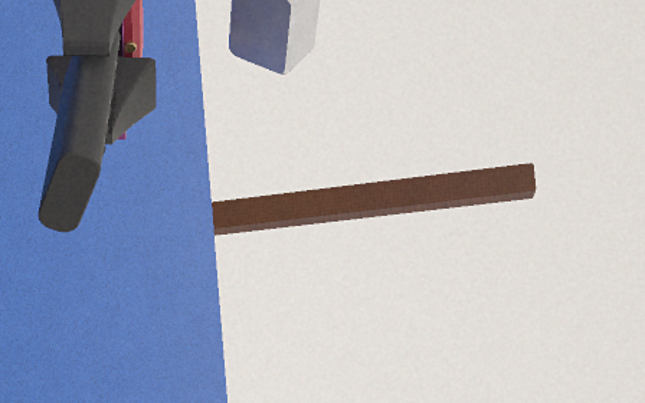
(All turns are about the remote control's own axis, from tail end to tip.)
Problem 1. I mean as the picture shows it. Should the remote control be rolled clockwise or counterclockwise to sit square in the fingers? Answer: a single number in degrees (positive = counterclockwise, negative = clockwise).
20
